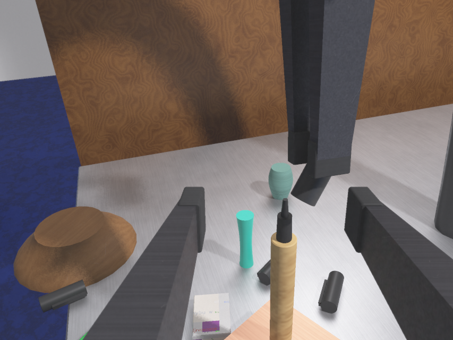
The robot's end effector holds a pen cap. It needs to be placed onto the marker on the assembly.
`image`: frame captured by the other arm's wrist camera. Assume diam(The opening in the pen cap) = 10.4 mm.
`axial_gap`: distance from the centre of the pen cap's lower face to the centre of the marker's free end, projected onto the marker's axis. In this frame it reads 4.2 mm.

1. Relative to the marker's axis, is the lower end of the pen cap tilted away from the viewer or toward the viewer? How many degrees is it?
Toward, 27 degrees
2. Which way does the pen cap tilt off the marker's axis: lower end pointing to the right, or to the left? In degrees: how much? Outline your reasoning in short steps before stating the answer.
Lower end at [302, 200]
10 mm back along its center line: [311, 183]
If it were straight, that would be at [303, 183]
The difference has a component of 8.5 px to the right
At about 1.97 px/mm, that's 8.5 / 1.97 = 4.3 mm
Its upper end leans asin(4.3 / 10) = 25° that way, so its lower end points to the left
=> Left, 25 degrees
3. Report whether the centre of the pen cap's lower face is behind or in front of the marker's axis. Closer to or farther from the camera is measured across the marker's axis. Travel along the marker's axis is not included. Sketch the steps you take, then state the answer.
Lower end at [302, 200], marker at [285, 199]
Gap along the axis ≈ 4.2 mm
Pushed straight on, it lands at [302, 206]
Its miss has a component of 6.3 px toward the viewer
Scale that way ≈ 1.05 px/mm
Offset = 6.3 / 1.05 = 6.0 mm
=> In front
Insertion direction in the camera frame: [0.03, 0.86, 0.51]
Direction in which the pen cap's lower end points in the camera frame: [-0.46, 0.88, 0.12]
